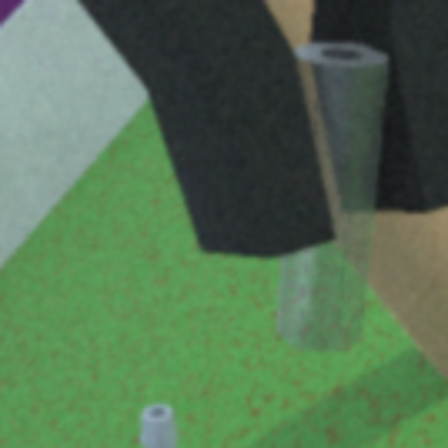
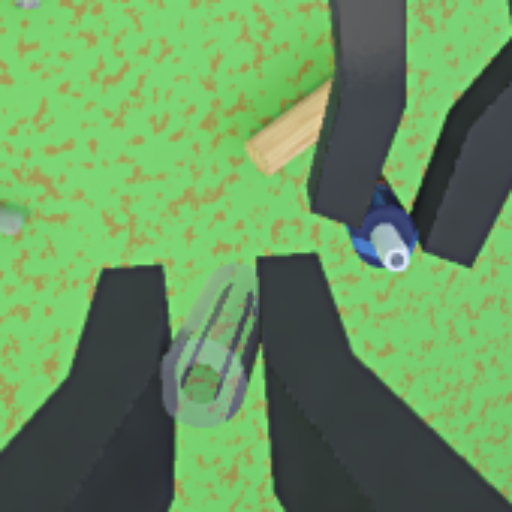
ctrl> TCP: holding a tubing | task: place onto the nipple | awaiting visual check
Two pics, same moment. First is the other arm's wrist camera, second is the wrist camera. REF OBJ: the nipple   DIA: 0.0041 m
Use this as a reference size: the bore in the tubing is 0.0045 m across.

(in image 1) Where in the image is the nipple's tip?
(157, 413)

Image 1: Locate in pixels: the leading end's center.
(319, 333)

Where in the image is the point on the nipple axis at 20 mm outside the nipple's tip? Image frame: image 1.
(140, 243)

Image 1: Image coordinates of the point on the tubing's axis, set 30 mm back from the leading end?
(339, 77)

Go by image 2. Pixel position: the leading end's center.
(237, 298)

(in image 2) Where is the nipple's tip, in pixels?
(396, 260)

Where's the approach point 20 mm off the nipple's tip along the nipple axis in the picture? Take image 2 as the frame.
(418, 301)

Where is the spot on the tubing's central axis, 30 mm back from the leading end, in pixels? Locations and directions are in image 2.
(204, 375)

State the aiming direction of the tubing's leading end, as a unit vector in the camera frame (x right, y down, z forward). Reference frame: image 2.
[0.10, -0.07, 0.99]

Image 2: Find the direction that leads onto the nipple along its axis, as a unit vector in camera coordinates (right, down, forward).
[0.00, -0.07, 1.00]

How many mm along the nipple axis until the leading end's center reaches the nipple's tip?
1 mm

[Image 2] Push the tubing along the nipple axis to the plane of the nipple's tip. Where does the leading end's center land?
(237, 295)

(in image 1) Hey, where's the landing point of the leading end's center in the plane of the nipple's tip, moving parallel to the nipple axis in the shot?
(319, 344)

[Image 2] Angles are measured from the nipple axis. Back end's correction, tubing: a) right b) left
a

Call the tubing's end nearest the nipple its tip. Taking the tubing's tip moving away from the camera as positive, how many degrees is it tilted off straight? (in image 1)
-2.5°
